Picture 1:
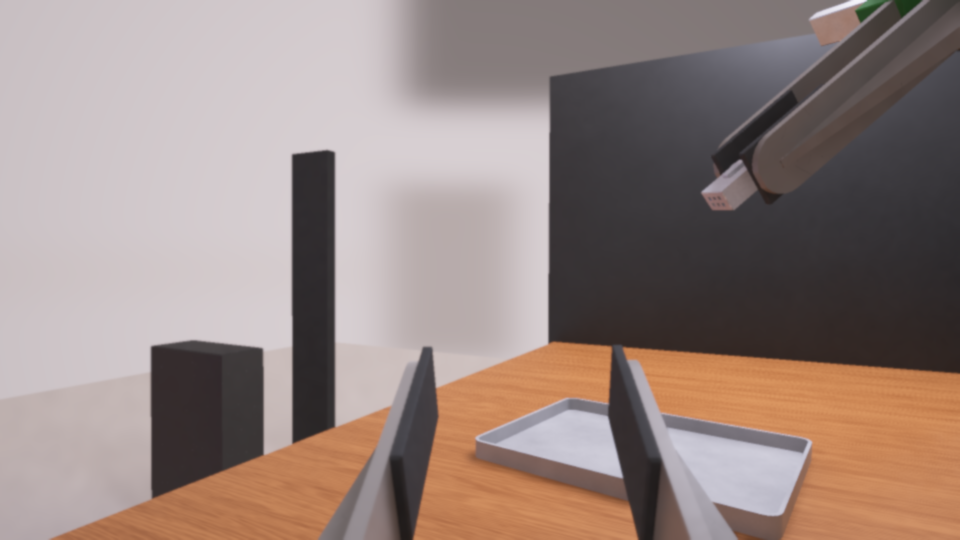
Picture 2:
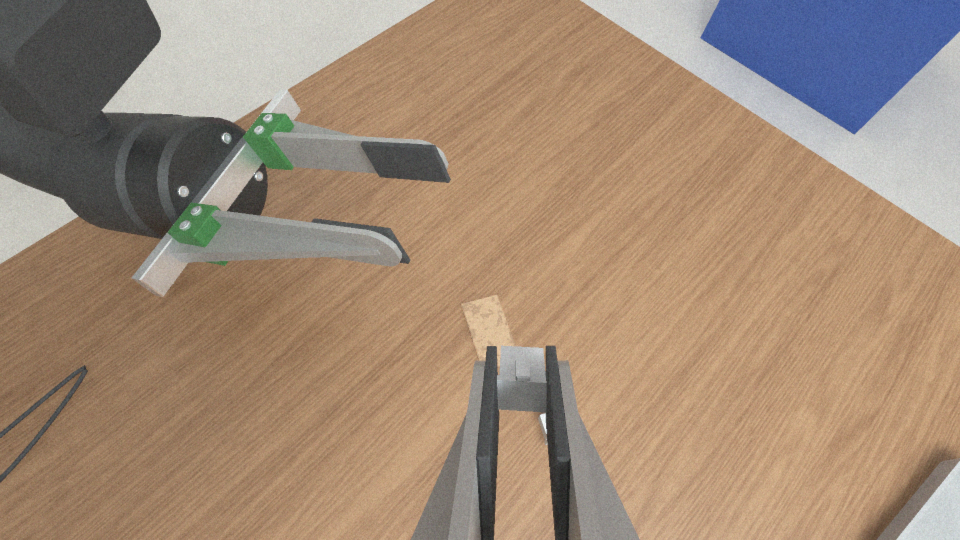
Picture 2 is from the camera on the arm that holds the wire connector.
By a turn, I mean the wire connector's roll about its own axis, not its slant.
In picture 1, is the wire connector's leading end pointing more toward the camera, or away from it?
toward
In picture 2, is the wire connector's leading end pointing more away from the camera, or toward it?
away
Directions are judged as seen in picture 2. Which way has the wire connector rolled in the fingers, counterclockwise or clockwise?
clockwise
